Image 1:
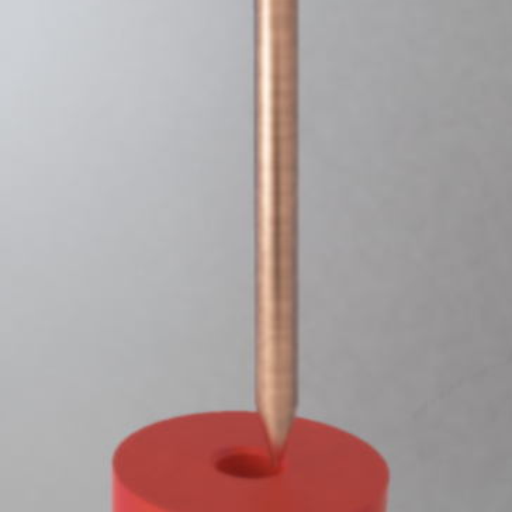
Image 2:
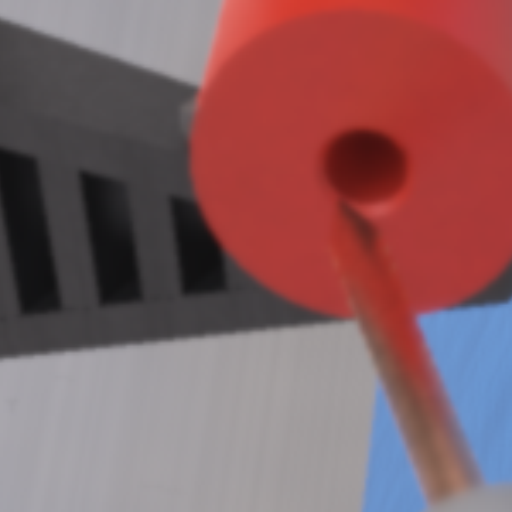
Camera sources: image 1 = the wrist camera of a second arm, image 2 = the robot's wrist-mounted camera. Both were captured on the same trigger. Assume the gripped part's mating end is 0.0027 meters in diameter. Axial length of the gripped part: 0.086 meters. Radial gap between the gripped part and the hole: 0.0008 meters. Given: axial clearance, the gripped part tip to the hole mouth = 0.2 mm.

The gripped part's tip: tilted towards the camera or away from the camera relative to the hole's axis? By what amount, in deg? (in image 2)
4° away
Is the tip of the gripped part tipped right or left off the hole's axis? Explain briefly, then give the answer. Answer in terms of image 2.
Tip at (339, 201)
20 mm back along its center line: (429, 426)
If it were straight, that would be at (299, 438)
The difference has a component of 126.2 px right
At about 22.19 px/mm, that's 126.2 / 22.19 = 5.7 mm
Its tail end leans asin(5.7 / 20) = 17° that way, so its tip points left
Final answer: Left
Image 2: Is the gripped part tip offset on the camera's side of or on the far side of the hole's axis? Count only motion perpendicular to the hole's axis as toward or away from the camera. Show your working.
Image 2: tip at (339, 201), hole at (365, 172)
Image 1: tip at (276, 468), hole at (249, 461)
Let g be the gap along the axis, d the offset away from image 2's camera, and s the offset to the right in image 2
s ≈ -1.1 mm
In image 2 it looks 1.7 mm out along the axis: 0.52 g + 0.85 d + 0.01 s = 1.7
In image 1 it looks -0.3 mm out along the axis: 0.91 g - 0.03 d + 0.41 s = -0.3
Solving: g = 0.2 mm, d = 1.9 mm
Final answer: Far side
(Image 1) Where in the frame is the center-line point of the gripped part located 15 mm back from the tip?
(276, 227)
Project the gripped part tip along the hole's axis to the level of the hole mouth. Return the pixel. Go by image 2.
(339, 199)
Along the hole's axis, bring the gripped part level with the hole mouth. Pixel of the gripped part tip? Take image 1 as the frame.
(276, 471)
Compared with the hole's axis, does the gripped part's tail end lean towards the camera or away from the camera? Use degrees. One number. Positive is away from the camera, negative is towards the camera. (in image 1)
17
